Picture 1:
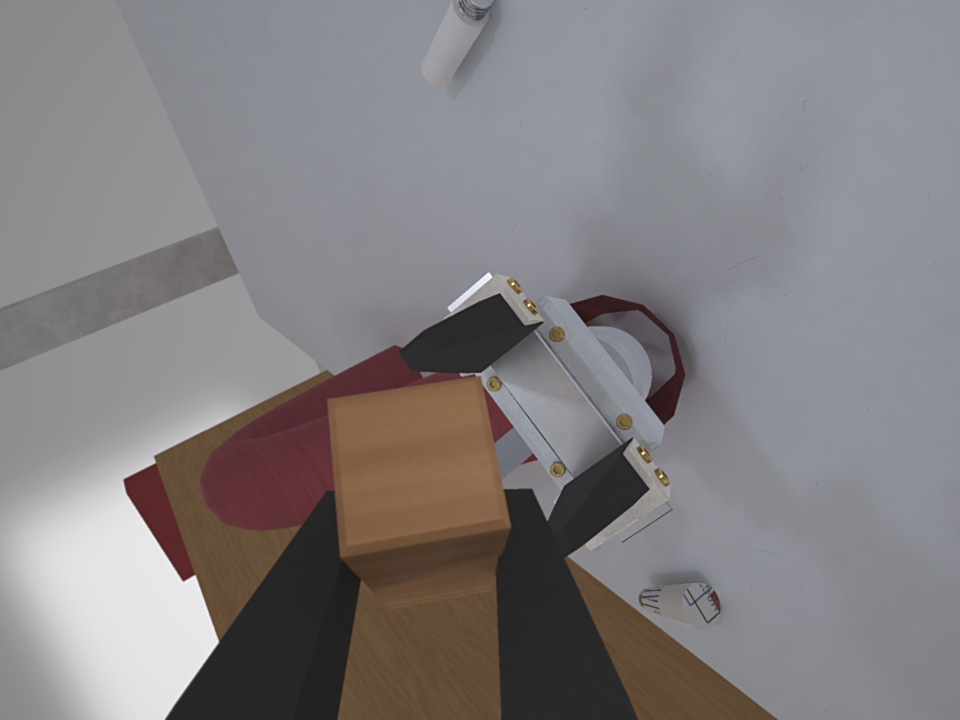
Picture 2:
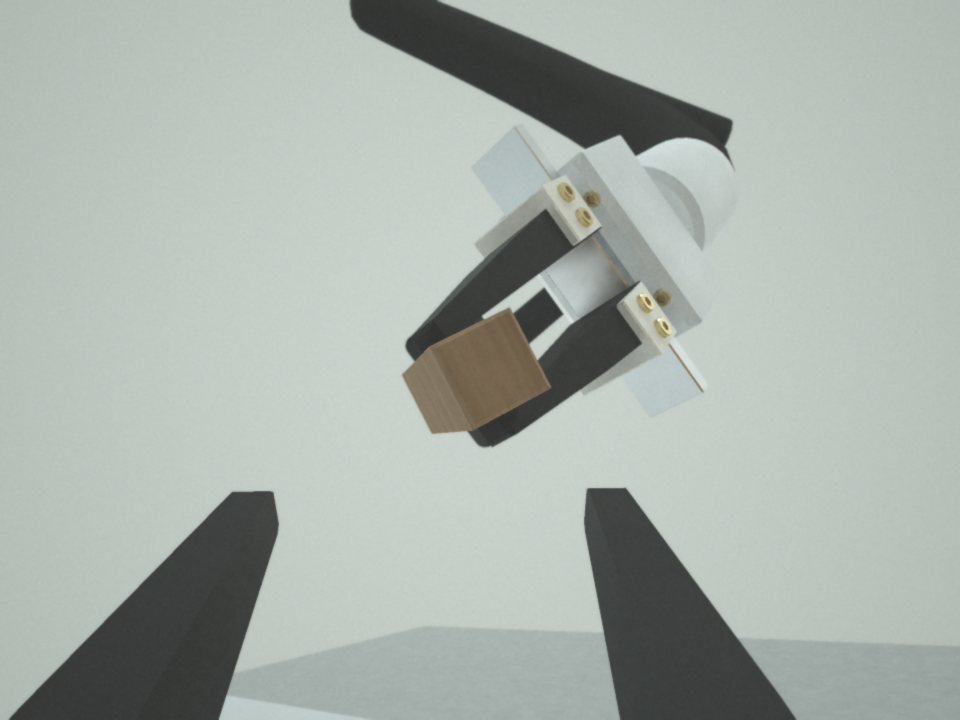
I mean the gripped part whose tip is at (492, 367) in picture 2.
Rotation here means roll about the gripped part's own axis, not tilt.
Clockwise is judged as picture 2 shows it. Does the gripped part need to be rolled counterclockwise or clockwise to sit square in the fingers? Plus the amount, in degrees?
Counterclockwise, 10 deg
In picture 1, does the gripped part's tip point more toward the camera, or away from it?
Away
